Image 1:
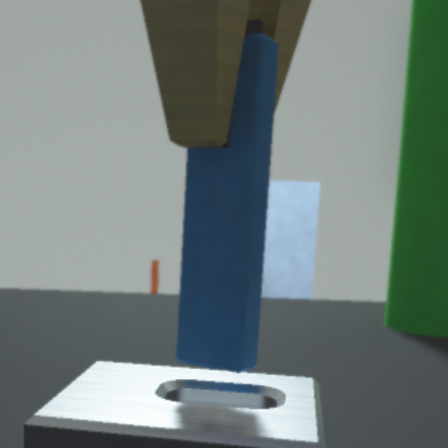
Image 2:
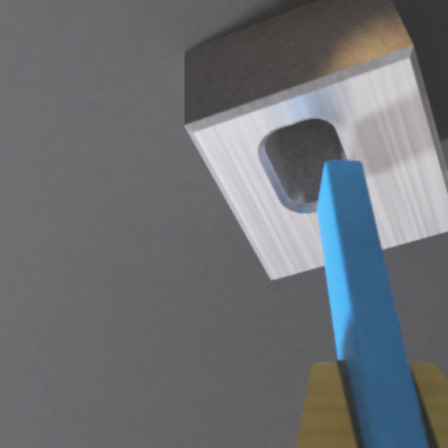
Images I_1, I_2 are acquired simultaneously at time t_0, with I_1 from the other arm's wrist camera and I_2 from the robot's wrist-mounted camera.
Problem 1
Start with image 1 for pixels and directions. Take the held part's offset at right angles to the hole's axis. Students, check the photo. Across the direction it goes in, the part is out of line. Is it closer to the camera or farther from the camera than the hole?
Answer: Closer
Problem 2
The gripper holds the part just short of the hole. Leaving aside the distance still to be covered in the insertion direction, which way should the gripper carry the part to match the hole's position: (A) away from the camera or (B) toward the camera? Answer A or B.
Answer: A
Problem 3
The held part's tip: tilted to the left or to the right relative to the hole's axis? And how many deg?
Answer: left, 1°
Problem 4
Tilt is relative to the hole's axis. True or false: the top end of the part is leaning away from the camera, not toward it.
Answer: True
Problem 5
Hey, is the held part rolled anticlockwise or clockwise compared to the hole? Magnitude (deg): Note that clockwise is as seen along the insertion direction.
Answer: clockwise, 24°
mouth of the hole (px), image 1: (220, 393)
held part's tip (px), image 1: (215, 365)
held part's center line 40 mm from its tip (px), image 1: (228, 154)
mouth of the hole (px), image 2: (311, 168)
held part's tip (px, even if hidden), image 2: (338, 185)
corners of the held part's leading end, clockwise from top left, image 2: (328, 160), (358, 161), (347, 209), (320, 208)
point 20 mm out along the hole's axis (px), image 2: (325, 238)
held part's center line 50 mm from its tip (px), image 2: (382, 423)
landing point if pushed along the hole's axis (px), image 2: (333, 163)
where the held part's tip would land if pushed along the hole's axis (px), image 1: (214, 398)
